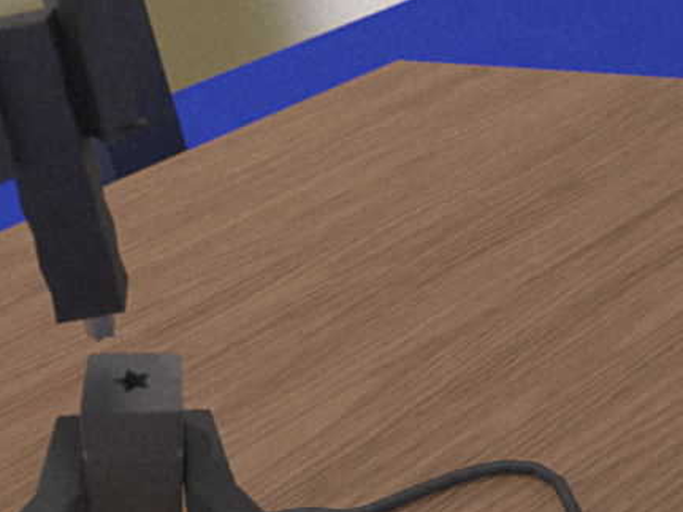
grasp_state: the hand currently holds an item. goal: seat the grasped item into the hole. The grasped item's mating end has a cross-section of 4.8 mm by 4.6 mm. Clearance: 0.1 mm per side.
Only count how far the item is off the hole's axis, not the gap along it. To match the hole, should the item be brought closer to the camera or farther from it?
Closer
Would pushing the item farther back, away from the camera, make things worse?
Yes
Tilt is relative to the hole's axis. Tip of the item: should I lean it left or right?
Left.
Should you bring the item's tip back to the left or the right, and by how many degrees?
The left, 11°
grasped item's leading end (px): x=103, y=333
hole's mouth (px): x=133, y=380
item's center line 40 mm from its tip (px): x=34, y=89
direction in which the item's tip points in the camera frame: [0.20, 0.90, 0.40]
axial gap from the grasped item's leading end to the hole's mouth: 4.3 mm
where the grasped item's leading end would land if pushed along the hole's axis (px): x=104, y=356
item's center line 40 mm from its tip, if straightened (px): x=91, y=82
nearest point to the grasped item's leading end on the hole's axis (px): x=132, y=356
